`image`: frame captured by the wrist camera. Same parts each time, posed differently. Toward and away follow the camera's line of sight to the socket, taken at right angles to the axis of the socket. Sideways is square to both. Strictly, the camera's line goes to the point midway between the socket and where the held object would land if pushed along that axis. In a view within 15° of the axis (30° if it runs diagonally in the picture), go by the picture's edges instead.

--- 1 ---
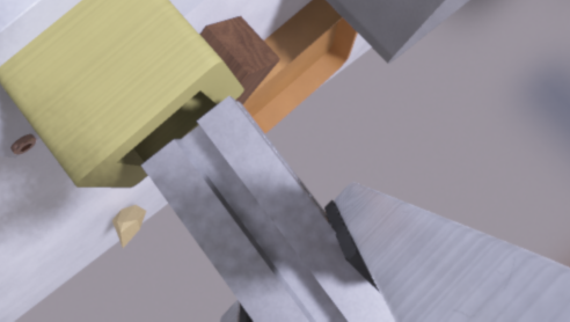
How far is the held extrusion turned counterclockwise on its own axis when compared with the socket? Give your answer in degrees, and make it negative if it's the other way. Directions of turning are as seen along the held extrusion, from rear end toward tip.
+2
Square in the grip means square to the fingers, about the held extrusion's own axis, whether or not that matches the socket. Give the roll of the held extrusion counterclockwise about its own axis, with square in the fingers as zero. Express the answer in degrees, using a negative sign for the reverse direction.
-4
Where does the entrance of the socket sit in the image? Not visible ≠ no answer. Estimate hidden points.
(172, 131)

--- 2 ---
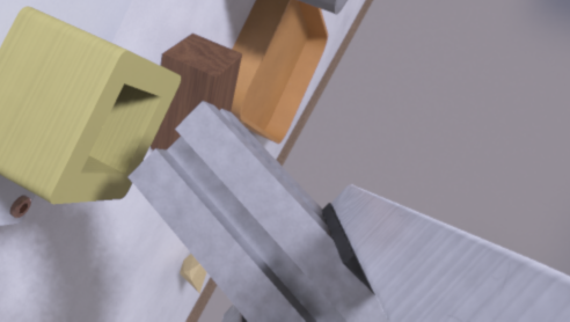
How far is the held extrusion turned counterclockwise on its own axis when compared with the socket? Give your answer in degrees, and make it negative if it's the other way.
0
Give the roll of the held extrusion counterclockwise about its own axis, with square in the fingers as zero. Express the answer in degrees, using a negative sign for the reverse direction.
0
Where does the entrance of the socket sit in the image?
(124, 131)

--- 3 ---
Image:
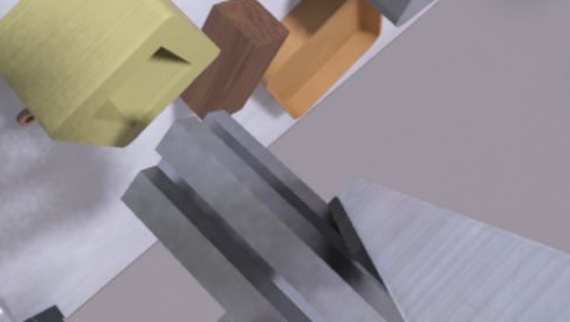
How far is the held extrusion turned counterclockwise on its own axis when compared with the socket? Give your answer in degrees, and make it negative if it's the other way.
+16
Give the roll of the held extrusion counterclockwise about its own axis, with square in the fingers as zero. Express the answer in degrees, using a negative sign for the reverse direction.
+16
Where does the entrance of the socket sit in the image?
(146, 89)

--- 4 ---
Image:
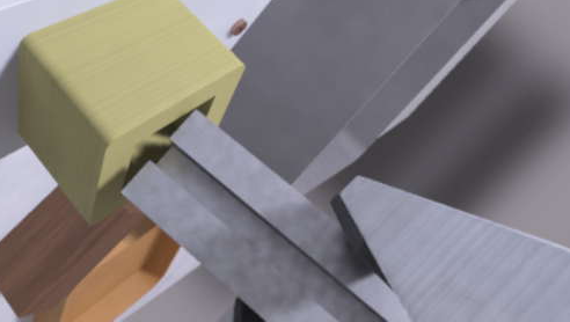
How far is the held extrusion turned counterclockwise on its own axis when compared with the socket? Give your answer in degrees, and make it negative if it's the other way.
+24
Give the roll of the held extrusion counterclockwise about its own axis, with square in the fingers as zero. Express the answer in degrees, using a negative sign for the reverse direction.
-18
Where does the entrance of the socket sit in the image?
(167, 145)

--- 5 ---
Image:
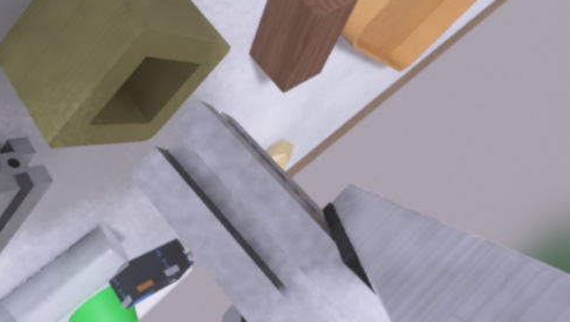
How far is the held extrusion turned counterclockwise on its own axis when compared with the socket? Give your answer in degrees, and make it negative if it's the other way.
-15
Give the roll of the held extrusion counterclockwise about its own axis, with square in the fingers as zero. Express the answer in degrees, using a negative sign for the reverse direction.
0
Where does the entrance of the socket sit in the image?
(147, 92)

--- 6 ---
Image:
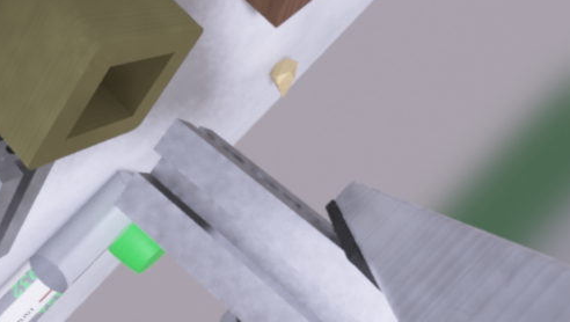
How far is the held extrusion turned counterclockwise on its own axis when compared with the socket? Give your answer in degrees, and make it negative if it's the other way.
-25
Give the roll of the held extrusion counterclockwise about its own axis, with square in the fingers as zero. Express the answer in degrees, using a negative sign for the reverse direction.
0
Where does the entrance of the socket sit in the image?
(122, 94)

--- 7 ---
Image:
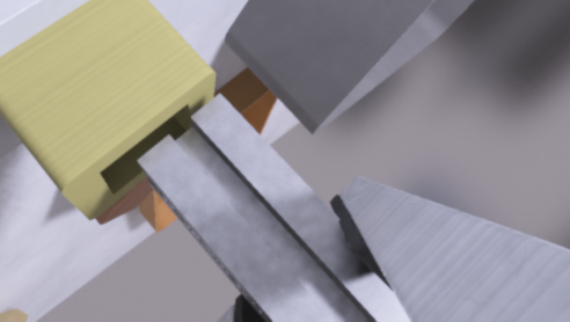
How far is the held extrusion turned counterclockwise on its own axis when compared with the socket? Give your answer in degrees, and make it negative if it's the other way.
+2
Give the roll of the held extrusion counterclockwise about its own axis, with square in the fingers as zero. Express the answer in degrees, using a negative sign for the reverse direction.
-21
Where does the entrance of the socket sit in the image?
(149, 151)

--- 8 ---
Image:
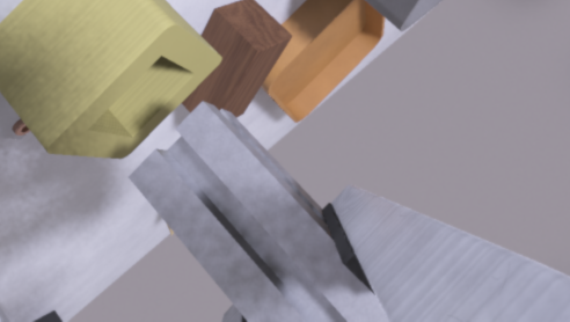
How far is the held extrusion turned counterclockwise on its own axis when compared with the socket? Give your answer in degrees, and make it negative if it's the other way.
0
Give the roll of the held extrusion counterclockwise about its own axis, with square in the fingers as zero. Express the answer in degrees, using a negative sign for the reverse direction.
0
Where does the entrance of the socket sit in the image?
(146, 99)
